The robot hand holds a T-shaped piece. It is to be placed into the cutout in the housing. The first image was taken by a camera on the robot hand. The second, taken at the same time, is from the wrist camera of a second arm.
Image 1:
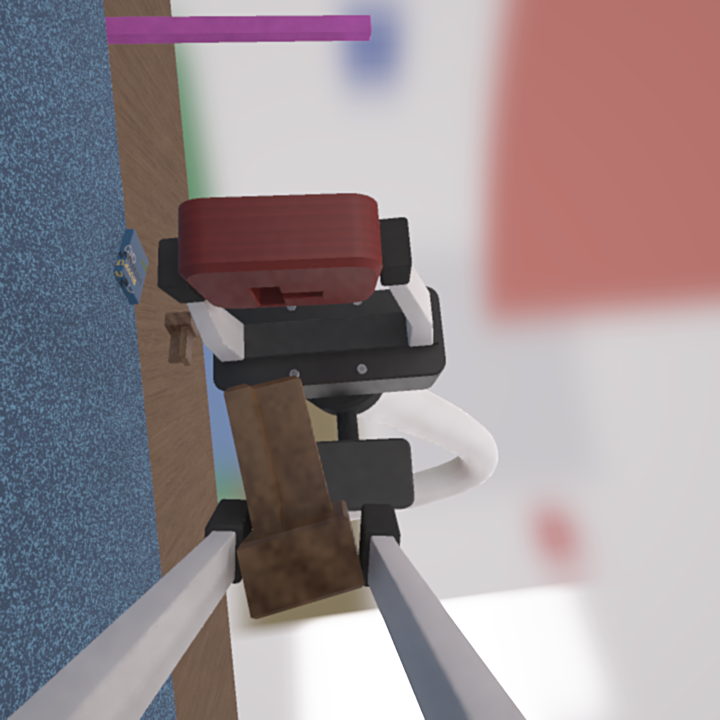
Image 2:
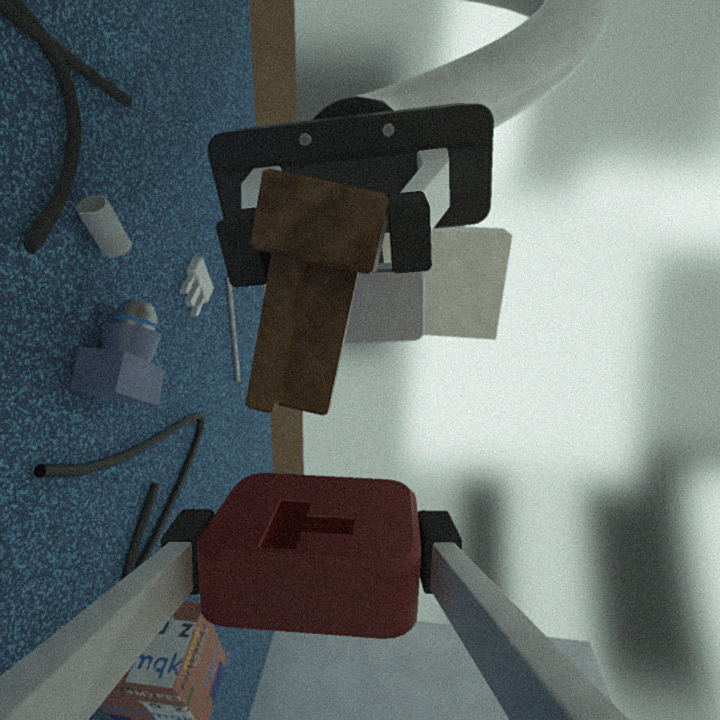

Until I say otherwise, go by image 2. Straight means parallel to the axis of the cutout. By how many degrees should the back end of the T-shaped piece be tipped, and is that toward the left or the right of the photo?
11°, toward the left.

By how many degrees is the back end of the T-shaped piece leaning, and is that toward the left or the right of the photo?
11°, toward the right.

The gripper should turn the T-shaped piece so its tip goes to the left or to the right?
So the tip goes to the right.

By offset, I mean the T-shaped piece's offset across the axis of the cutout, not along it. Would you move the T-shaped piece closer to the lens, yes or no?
Yes

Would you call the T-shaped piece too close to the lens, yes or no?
No

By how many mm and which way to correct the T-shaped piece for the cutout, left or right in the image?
4.9 mm right

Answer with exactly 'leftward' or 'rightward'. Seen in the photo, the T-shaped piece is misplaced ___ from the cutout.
leftward

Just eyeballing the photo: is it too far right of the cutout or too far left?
It's too far left.
